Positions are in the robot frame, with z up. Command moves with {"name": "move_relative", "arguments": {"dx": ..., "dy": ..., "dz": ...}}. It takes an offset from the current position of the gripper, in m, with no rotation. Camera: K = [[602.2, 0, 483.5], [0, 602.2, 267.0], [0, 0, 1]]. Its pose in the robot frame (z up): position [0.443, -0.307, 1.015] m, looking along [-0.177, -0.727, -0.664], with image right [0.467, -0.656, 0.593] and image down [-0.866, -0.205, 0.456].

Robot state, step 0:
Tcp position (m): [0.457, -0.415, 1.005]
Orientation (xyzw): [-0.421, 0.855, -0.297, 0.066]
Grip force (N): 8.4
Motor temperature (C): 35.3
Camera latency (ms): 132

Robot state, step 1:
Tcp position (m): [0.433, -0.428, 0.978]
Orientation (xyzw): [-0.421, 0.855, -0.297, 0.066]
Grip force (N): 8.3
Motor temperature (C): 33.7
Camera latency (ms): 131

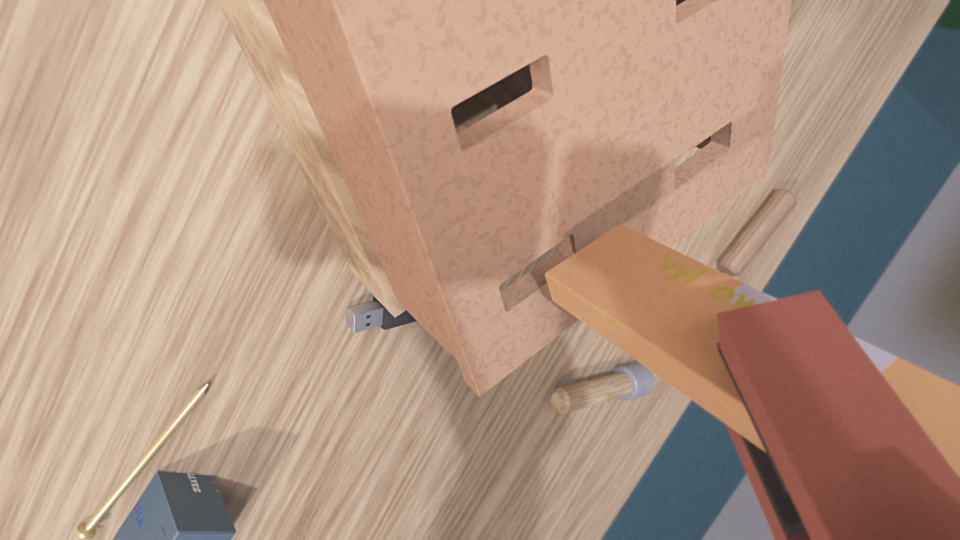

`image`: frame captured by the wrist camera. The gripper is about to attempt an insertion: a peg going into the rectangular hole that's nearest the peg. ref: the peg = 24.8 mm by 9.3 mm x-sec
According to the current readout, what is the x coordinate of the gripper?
0.433

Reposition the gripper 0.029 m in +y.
{"name": "move_relative", "arguments": {"dx": 0.000, "dy": 0.029, "dz": 0.000}}
